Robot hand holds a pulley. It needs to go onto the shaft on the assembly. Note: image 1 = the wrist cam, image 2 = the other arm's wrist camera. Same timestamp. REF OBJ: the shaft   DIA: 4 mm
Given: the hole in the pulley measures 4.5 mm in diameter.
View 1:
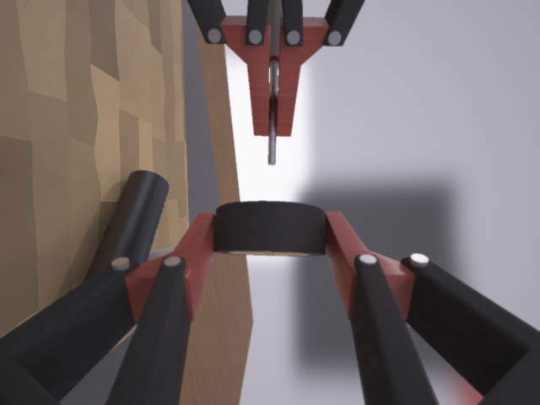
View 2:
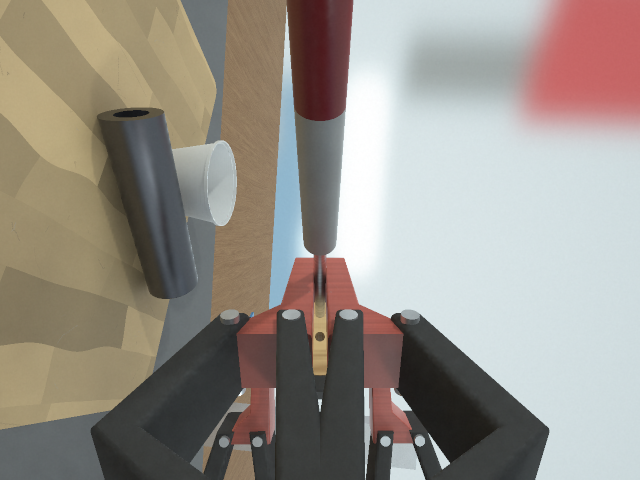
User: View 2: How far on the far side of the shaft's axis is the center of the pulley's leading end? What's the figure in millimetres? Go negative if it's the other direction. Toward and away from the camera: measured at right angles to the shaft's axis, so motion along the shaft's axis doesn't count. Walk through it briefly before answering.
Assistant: View 2: leading end at [319, 336], shaft at [319, 313]
View 1: leading end at [270, 211], shaft at [271, 164]
Let g be the gap along the axis, d the offset away from view 2's camera, and s the offset to the right in view 2
s ≈ 0.0 mm
In view 2 it looks 10.3 mm out along the axis: 0.38 g - 0.93 d = 10.3
In view 1 it looks 20.2 mm out along the axis: 0.94 g + 0.33 d = 20.2
Solving: g = 22.2 mm, d = -2.0 mm
So: -2.0

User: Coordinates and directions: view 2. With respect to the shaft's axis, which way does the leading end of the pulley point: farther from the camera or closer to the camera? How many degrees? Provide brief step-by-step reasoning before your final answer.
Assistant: Leading end at [319, 336]
10 mm back along its center line: [319, 343]
If it were straight, that would be at [319, 343]
The difference has a component of 0.1 px farther from the camera
At about 2.08 px/mm, that's 0.1 / 2.08 = 0.0 mm
Its tail end leans asin(0.0 / 10) = 0° that way
So: 0°

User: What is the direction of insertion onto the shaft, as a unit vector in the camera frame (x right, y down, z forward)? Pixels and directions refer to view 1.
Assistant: [0.03, -0.98, 0.21]

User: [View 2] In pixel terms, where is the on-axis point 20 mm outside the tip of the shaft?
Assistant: [319, 330]

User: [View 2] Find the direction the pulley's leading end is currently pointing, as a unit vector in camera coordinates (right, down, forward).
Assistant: [0.00, -0.55, -0.84]

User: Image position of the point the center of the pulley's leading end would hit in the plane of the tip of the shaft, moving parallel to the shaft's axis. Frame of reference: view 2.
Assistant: [319, 318]

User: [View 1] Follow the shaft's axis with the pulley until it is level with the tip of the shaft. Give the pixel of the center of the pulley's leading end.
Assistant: [271, 162]

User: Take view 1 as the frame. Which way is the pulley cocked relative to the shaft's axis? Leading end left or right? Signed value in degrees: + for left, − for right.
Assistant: 0
